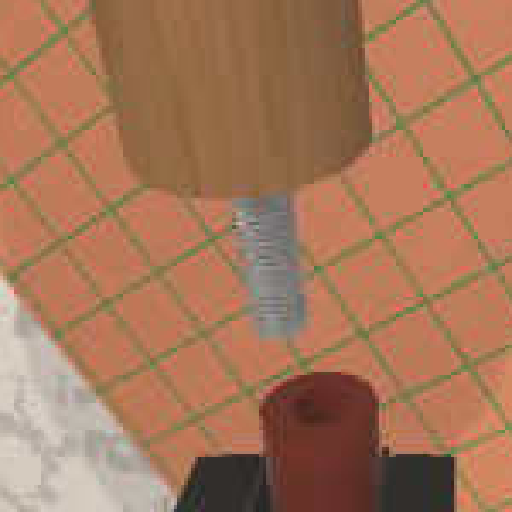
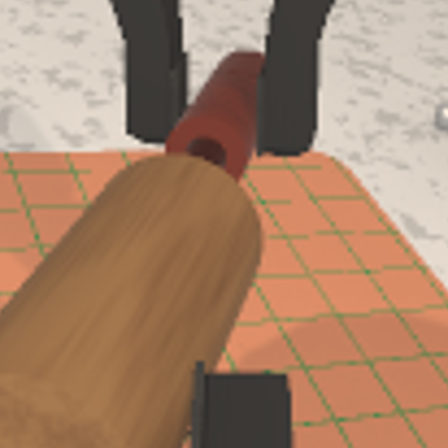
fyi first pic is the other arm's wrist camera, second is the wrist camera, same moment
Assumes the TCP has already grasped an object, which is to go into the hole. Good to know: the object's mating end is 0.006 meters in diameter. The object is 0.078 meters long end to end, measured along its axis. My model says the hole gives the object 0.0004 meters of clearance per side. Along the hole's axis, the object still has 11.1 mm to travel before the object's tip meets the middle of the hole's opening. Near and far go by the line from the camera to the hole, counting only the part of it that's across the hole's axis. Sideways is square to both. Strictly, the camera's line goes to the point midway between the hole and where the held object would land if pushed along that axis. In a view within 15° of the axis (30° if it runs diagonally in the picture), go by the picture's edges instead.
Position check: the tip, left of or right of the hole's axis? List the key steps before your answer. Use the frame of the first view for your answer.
Tip at (281, 324), hole at (319, 405)
Gap along the axis ≈ 11.1 mm
Pushed straight in, it lands at (290, 408)
Its miss has a component of 29.0 px left
Scale that way ≈ 9.1 px/mm
Offset = 29.0 / 9.1 = 3.2 mm
Final answer: left

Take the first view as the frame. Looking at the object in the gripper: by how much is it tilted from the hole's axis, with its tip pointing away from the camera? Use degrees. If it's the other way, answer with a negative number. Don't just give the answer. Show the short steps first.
Tip at (281, 324)
30 mm back along its center line: (237, 51)
If it were straight, that would be at (251, 41)
The difference has a component of 7.3 px towards the camera
At about 2.74 px/mm, that's 7.3 / 2.74 = 2.7 mm
Its rear end leans asin(2.7 / 30) = 5° that way, so its tip points away from the camera
Final answer: 5

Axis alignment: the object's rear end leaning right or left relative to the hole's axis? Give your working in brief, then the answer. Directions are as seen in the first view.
Tip at (281, 324)
30 mm back along its center line: (237, 51)
If it were straight, that would be at (251, 41)
The difference has a component of 14.2 px left
At about 11.5 px/mm, that's 14.2 / 11.5 = 1.2 mm
Its rear end leans asin(1.2 / 30) = 2° that way, so its tip points right
Final answer: left
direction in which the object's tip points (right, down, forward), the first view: [0.02, 0.84, 0.54]
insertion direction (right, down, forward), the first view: [0.00, 0.89, 0.45]
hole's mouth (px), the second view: (205, 156)
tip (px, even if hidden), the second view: (209, 184)
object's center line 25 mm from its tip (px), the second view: (170, 247)
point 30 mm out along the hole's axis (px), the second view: (154, 244)
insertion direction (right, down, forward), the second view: [0.20, -0.34, 0.92]
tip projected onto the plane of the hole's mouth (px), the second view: (225, 154)
